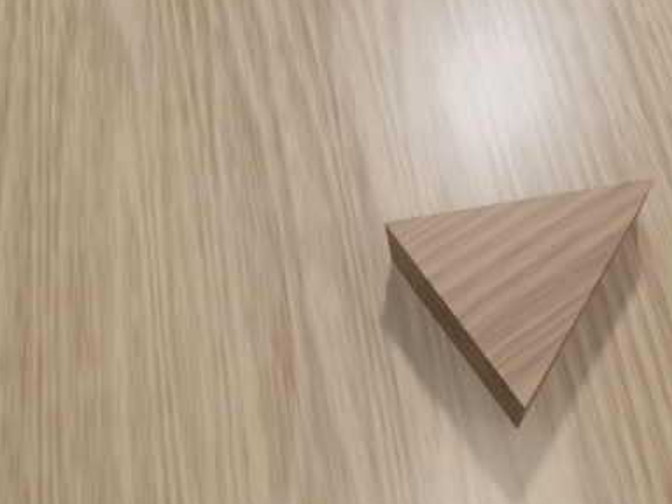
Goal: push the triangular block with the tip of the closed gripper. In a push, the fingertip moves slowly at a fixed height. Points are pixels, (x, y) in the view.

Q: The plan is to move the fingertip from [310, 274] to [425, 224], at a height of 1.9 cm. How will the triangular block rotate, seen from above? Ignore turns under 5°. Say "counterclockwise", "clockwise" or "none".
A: clockwise
